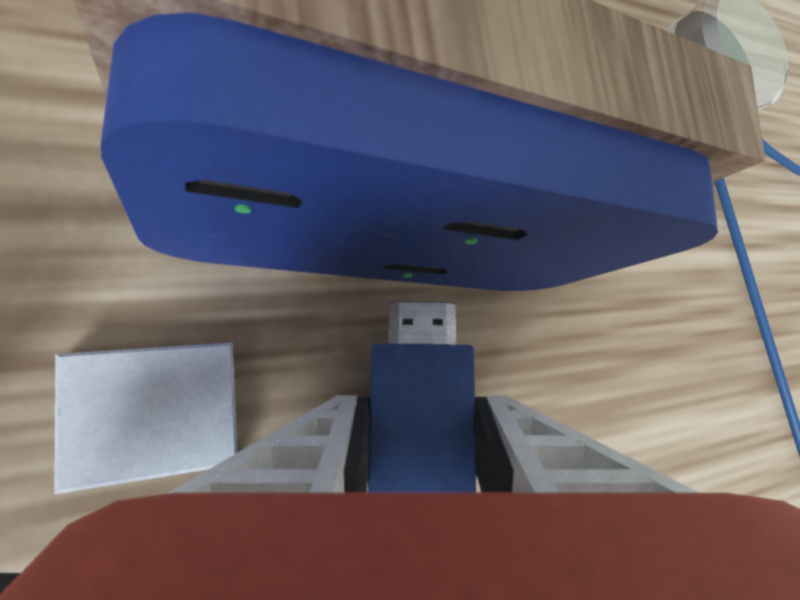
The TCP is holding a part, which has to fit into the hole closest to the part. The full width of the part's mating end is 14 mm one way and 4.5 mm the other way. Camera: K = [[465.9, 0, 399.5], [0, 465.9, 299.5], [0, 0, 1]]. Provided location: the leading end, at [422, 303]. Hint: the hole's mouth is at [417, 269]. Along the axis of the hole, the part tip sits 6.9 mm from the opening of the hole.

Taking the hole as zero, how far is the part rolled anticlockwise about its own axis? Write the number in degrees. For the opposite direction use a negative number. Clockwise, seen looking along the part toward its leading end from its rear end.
22
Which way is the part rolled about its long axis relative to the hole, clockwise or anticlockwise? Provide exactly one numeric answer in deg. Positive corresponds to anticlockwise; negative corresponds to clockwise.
22
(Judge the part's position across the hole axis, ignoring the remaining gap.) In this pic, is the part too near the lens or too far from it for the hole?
Too far
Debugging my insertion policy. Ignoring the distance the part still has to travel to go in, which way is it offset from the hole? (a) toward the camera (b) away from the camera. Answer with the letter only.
b
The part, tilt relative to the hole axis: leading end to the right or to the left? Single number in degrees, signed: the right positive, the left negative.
1
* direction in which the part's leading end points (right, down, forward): [0.01, -0.98, 0.19]
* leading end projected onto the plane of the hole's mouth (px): [422, 271]
